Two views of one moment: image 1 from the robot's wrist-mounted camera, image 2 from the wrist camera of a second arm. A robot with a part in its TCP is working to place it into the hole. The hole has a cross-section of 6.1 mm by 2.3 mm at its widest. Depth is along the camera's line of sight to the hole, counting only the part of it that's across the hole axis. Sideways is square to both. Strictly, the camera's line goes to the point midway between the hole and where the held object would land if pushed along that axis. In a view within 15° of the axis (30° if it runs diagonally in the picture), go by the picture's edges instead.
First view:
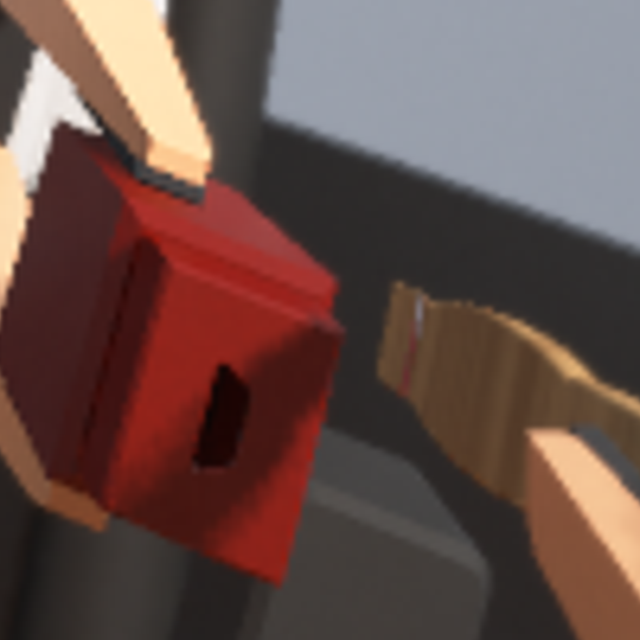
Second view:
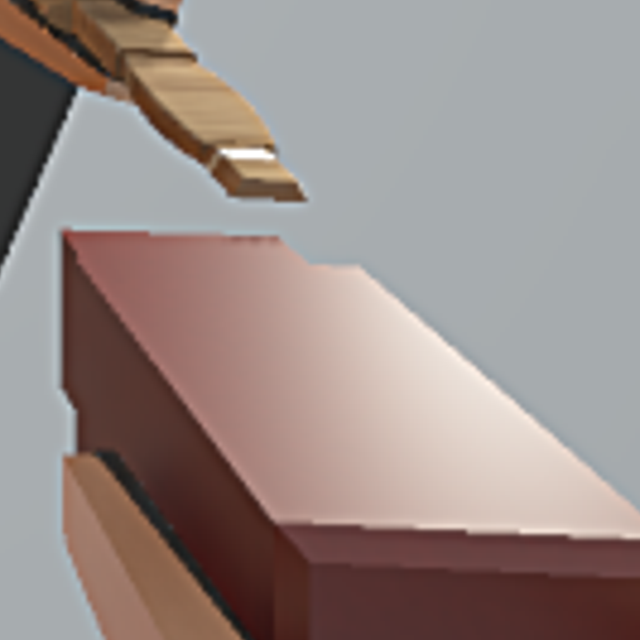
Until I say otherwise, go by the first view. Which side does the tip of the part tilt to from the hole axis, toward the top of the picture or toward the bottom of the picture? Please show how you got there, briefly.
Tip at [398, 332]
10 mm back along its center line: [475, 383]
If it were straight, that would be at [463, 390]
The difference has a component of 6.4 px toward the top of the picture
At about 20.76 px/mm, that's 6.4 / 20.76 = 0.3 mm
Its rear end leans asin(0.3 / 10) = 2° that way, so its tip points toward the bottom of the picture
=> Down

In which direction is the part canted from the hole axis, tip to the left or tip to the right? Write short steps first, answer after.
Tip at [398, 332]
10 mm back along its center line: [475, 383]
If it were straight, that would be at [463, 390]
The difference has a component of 12.1 px to the right
At about 19.01 px/mm, that's 12.1 / 19.01 = 0.6 mm
Its rear end leans asin(0.6 / 10) = 3° that way, so its tip points to the left
=> Left

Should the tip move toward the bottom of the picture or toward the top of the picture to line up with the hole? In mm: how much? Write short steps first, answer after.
Tip at [398, 332], hole at [223, 421]
Gap along the axis ≈ 4.4 mm
Pushed straight in, it lands at [373, 310]
Its miss has a component of 115.6 px toward the top of the picture
Scale that way ≈ 18.27 px/mm
Offset = 115.6 / 18.27 = 6.3 mm
=> 6.3 mm down

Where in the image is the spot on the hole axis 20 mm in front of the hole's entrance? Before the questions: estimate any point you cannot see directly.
[328, 562]

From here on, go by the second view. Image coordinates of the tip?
[269, 190]

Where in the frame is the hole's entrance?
[165, 308]

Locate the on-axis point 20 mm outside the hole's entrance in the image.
[62, 183]

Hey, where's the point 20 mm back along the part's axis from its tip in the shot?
[165, 77]

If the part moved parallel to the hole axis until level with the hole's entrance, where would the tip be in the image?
[301, 217]
